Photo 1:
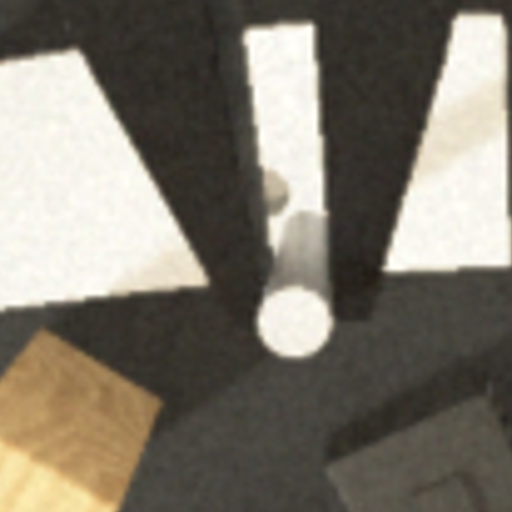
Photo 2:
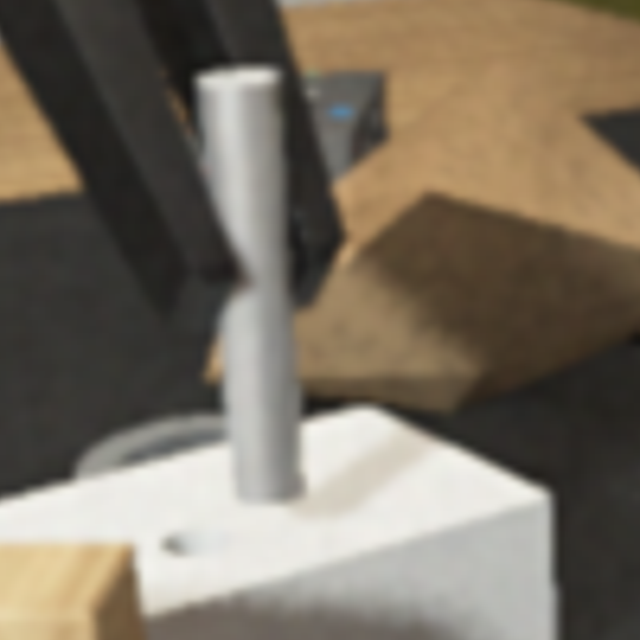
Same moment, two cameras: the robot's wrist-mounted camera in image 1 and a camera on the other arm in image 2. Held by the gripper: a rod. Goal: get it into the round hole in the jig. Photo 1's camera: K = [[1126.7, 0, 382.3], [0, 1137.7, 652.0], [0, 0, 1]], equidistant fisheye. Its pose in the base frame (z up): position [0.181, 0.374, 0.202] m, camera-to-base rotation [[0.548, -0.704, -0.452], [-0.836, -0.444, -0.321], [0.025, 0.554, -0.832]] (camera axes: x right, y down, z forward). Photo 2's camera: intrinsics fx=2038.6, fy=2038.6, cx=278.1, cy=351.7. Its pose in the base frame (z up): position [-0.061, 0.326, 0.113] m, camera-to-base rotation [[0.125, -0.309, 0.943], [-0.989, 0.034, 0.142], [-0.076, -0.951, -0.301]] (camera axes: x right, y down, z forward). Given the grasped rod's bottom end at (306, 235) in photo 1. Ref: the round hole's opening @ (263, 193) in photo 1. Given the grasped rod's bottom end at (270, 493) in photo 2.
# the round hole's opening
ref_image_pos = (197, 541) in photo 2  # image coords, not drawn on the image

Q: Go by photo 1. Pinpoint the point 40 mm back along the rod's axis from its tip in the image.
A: (296, 308)
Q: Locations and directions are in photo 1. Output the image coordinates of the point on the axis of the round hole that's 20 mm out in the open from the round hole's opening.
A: (252, 219)
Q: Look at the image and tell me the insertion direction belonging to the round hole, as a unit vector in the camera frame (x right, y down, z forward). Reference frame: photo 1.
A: [-0.03, -0.55, 0.83]
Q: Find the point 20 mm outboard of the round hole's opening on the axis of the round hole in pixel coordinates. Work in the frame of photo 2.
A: (181, 372)
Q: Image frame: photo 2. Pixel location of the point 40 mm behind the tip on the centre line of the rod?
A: (242, 135)
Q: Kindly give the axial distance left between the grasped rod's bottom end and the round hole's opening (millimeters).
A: 6.0 mm
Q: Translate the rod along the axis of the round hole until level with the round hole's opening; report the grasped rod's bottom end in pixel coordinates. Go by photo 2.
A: (274, 543)
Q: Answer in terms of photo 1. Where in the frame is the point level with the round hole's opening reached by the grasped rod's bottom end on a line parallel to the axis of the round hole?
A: (308, 227)
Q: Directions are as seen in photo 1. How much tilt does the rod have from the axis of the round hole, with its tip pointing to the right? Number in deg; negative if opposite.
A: -0.4
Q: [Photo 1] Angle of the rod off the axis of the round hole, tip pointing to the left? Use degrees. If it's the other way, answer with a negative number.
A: 0.4
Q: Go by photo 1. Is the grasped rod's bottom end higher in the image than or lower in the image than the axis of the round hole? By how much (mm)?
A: lower, 5.7 mm
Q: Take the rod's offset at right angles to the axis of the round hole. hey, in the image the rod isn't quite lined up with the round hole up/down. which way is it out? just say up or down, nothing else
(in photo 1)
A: down
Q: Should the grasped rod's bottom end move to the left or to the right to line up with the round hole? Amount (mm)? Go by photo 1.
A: left, 6.8 mm
